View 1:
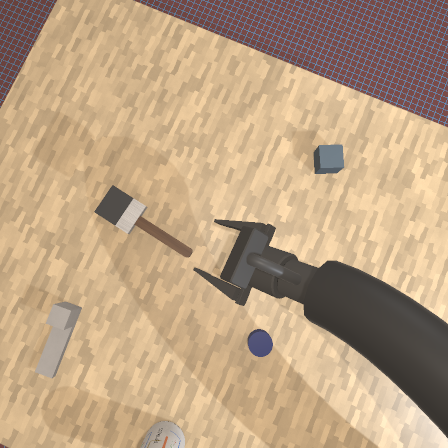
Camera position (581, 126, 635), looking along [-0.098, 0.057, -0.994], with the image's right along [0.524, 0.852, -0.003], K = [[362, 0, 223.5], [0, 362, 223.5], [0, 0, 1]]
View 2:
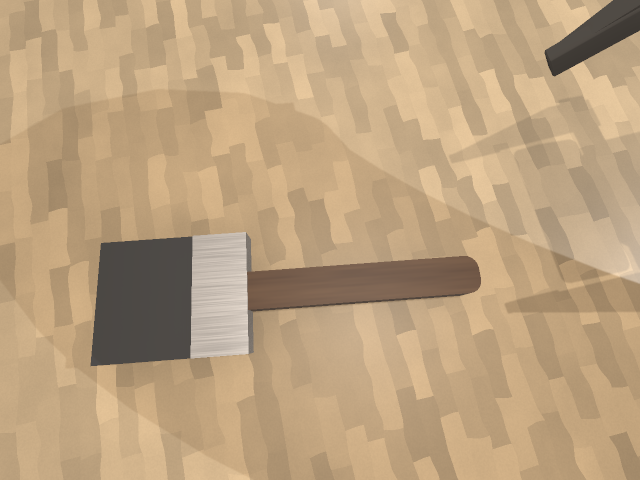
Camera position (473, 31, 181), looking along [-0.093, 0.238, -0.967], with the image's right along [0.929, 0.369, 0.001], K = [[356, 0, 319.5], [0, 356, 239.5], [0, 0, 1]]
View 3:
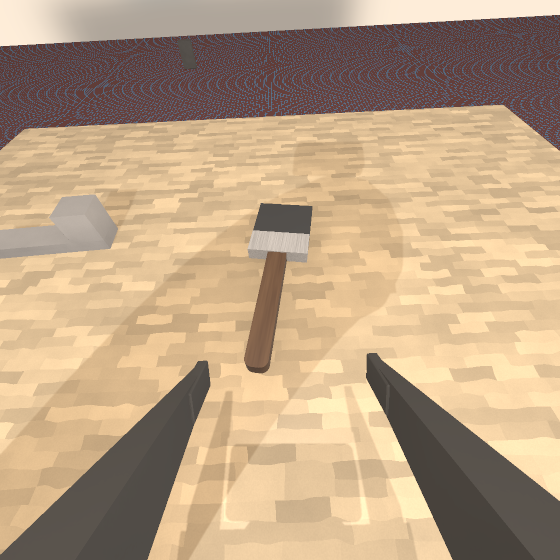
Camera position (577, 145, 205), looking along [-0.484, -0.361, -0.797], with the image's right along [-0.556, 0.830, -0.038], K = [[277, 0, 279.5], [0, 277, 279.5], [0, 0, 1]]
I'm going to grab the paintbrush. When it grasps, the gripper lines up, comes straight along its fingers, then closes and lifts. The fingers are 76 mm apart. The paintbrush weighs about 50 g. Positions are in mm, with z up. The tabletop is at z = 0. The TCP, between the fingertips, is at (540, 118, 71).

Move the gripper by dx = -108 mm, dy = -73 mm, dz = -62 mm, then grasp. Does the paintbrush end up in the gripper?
Yes
